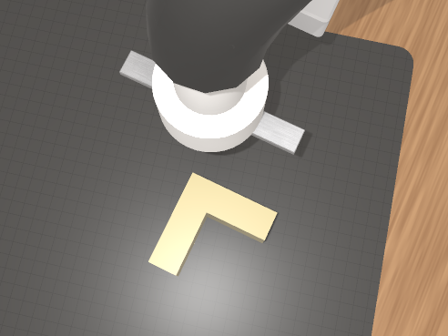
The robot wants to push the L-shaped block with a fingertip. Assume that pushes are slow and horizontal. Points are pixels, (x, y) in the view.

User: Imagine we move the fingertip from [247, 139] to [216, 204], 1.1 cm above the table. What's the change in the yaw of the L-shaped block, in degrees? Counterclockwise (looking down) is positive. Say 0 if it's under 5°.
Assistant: 0
